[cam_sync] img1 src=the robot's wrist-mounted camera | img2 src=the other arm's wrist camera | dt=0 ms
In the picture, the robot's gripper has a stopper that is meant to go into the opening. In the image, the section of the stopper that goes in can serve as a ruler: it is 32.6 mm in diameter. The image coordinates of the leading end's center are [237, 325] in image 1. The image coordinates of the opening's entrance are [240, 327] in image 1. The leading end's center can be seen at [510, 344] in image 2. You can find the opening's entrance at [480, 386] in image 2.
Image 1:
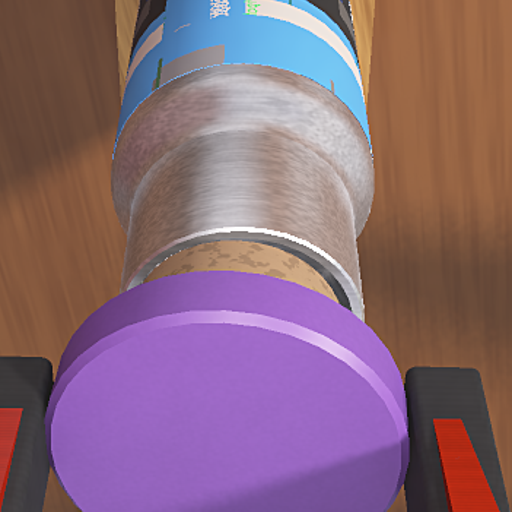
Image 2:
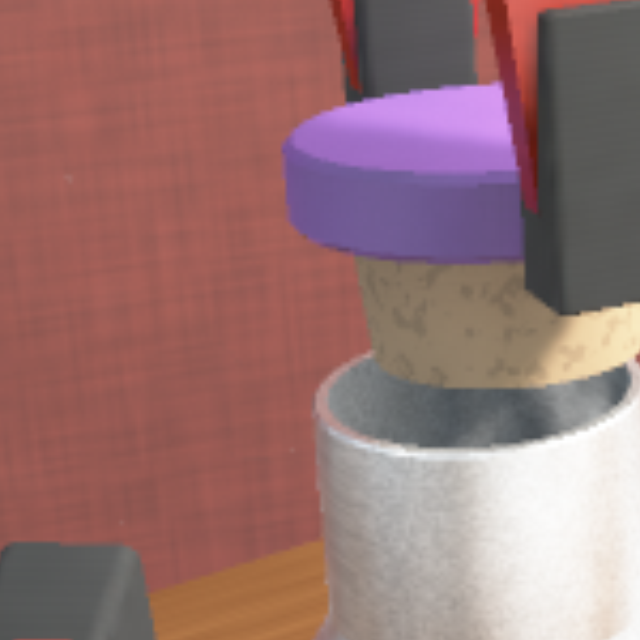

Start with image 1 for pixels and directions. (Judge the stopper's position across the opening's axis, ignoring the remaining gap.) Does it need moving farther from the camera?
Yes.

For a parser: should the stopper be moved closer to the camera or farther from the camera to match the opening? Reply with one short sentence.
It should be moved farther from the camera.

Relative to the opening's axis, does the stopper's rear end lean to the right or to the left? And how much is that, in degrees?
Left, 3.0 degrees

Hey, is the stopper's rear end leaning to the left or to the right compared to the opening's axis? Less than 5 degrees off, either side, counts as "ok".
ok

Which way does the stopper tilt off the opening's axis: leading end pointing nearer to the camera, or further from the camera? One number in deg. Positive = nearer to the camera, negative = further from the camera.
-1.4
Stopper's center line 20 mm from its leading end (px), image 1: [227, 429]
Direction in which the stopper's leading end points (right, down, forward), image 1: [0.07, -0.54, 0.84]
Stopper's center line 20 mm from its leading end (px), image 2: [500, 167]
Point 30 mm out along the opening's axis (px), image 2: [463, 122]
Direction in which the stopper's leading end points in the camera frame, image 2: [0.03, 0.97, 0.24]
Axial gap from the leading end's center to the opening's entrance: 4 mm
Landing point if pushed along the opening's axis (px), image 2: [512, 377]
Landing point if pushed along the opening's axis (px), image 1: [237, 306]

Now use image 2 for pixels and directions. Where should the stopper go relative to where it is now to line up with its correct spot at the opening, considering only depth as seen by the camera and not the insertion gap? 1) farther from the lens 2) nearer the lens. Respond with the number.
2
